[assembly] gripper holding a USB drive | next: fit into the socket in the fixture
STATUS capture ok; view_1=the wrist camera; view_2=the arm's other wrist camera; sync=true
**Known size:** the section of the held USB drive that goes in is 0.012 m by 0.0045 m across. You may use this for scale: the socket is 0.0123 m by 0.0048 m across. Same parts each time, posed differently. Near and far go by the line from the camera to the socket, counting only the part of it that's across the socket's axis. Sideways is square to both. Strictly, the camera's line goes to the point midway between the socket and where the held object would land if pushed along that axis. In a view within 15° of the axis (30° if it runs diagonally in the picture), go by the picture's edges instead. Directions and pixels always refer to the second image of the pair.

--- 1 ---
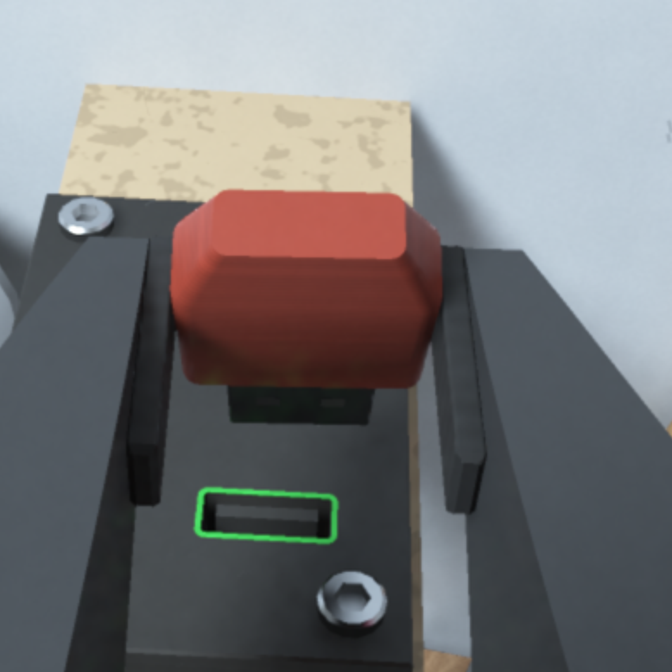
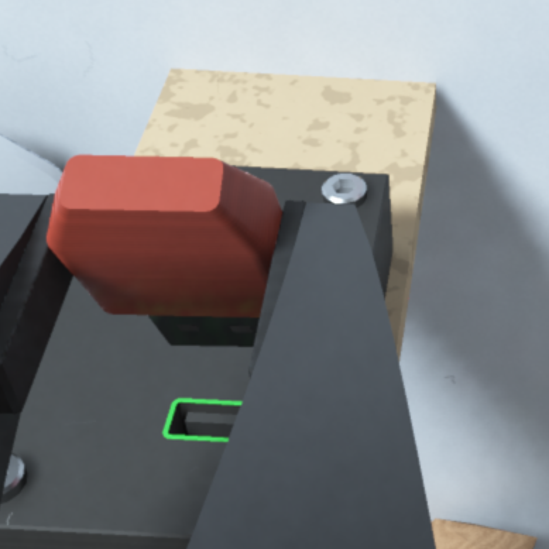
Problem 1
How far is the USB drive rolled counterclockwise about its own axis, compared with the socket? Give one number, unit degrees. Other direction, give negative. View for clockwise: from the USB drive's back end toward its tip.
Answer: 2
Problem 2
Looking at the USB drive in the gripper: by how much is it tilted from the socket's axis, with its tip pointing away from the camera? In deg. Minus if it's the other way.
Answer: 20
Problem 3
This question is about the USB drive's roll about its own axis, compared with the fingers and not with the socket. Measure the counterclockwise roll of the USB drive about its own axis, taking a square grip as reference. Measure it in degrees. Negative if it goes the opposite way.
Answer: 0
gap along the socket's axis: 16 mm

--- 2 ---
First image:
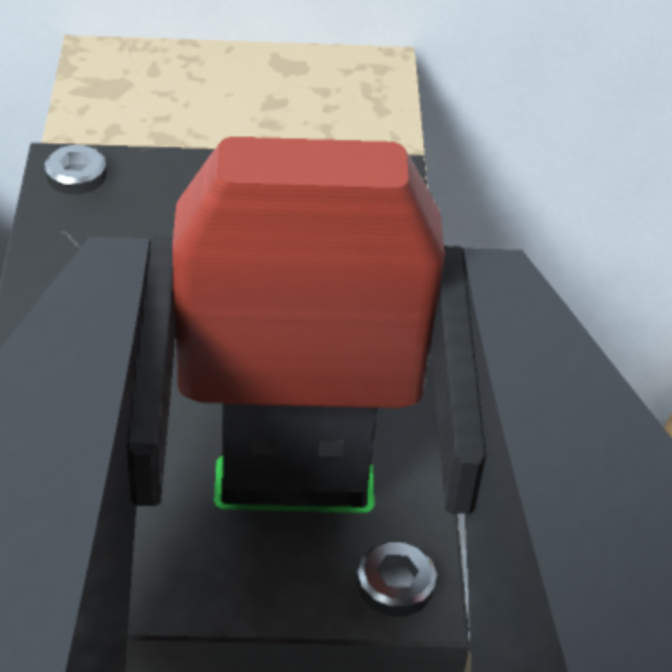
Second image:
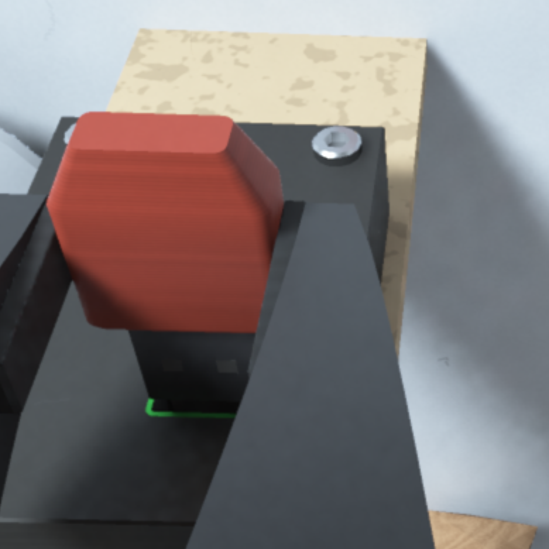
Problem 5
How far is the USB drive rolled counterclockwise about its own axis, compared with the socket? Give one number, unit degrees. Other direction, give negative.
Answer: 0
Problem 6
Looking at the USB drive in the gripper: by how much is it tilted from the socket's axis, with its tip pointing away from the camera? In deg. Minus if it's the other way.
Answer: 0
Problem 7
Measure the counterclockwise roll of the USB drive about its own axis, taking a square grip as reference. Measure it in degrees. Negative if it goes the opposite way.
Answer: 0
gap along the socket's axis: 2 mm
